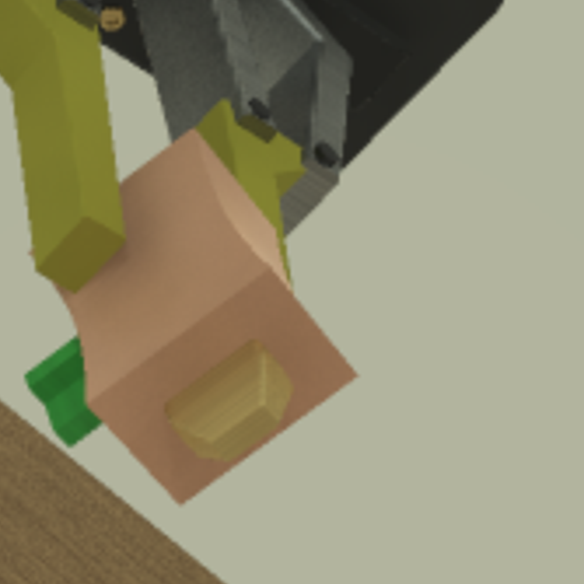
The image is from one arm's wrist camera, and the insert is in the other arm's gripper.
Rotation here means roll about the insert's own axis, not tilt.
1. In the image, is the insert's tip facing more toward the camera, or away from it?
Toward
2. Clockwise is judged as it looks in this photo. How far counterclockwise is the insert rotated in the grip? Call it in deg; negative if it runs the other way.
-18
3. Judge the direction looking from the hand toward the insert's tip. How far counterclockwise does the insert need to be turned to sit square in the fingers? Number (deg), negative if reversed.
-18
